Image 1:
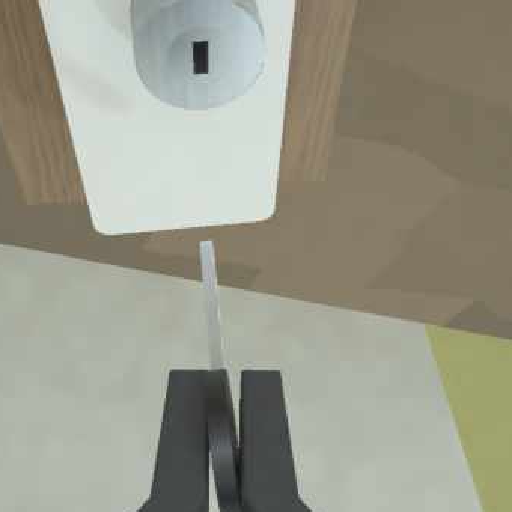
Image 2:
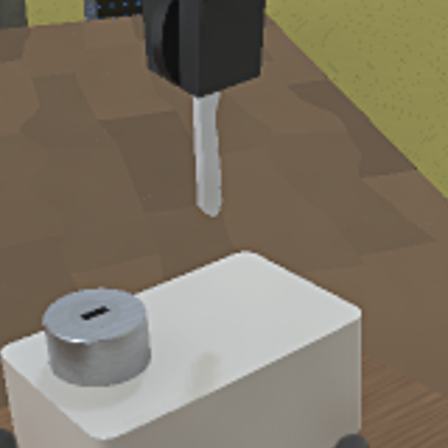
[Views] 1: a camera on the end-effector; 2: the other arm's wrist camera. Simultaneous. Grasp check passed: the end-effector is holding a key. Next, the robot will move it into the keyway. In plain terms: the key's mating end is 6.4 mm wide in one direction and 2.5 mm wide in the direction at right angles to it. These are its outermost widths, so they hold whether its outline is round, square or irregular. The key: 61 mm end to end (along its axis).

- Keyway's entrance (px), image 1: (200, 57)
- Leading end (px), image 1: (206, 243)
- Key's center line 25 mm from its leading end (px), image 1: (216, 343)
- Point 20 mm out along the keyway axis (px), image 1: (213, 135)
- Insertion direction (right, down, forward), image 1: [-0.13, -0.86, 0.49]
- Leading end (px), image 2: (211, 213)
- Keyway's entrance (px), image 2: (94, 313)
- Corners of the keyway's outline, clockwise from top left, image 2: (79, 316), (103, 306), (110, 311), (85, 321)
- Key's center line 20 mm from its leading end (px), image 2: (208, 138)
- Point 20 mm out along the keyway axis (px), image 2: (86, 237)
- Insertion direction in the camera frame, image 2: [0.03, 0.96, 0.26]
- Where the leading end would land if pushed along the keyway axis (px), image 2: (214, 267)
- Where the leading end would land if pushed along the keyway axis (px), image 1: (199, 191)
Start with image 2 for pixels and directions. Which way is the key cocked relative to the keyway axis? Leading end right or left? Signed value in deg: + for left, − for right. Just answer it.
0
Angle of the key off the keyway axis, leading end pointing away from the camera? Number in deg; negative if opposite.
2
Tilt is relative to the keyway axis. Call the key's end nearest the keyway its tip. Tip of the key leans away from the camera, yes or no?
Yes
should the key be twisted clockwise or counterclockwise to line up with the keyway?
clockwise
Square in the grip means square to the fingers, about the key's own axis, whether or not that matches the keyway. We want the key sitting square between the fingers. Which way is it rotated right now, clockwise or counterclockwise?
Right now it's rotated counterclockwise, by 6°.
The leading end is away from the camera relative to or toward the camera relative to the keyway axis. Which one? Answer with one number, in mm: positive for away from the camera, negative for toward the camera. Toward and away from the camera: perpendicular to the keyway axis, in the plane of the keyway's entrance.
17.4
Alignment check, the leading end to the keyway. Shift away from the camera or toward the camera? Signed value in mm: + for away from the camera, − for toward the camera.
-17.4
